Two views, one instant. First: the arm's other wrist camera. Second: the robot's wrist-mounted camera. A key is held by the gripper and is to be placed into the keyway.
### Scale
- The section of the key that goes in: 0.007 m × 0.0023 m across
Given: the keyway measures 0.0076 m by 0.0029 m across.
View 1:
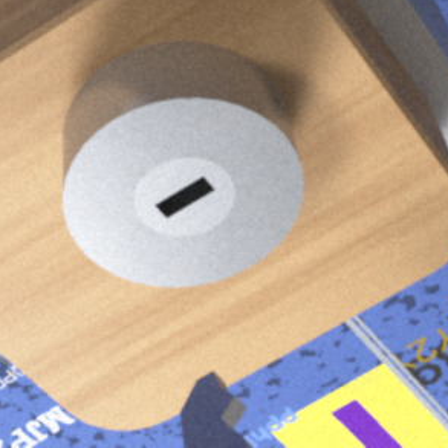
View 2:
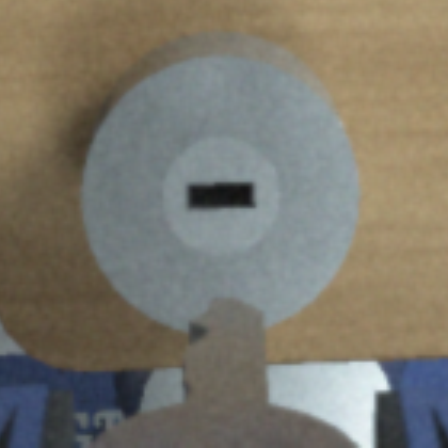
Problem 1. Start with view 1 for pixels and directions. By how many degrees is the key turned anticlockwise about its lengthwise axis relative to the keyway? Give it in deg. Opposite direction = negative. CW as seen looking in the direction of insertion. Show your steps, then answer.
Across its leading end, its midline runs from [202, 385] to [219, 376]
Matched to the keyway, that would run from [202, 386] to [219, 376]
So it's rolled about 1° clockwise
So: -1
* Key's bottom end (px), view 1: [210, 381]
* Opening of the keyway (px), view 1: [184, 197]
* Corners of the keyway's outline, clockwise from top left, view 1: [154, 205], [203, 175], [215, 189], [166, 218]
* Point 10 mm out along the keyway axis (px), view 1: [191, 250]
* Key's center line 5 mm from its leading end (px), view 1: [216, 417]
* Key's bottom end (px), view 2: [224, 310]
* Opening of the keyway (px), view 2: [220, 195]
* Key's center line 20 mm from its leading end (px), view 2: [224, 420]
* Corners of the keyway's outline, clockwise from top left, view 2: [186, 183], [254, 181], [255, 207], [187, 209]
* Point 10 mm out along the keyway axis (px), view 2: [223, 226]
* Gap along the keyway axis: 31.3 mm
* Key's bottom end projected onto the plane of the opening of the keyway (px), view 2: [216, 199]
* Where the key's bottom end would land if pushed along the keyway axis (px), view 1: [186, 193]
